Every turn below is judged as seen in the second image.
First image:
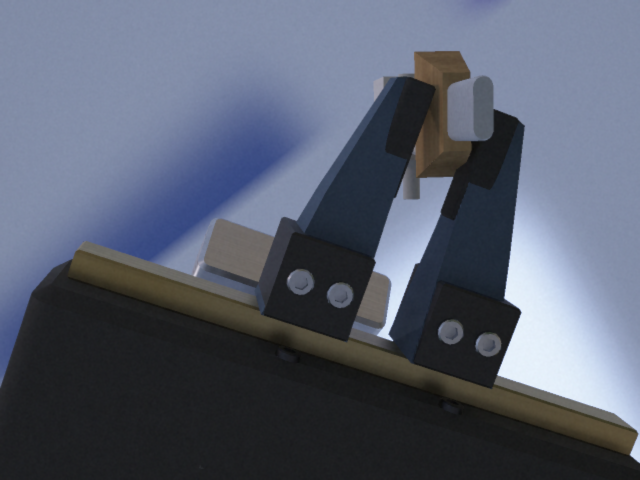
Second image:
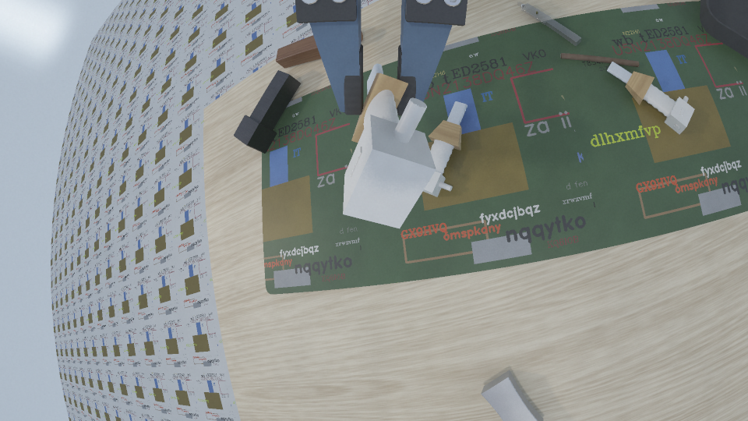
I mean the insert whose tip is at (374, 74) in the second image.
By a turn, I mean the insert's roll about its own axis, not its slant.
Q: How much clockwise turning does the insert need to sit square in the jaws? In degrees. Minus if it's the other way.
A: -21
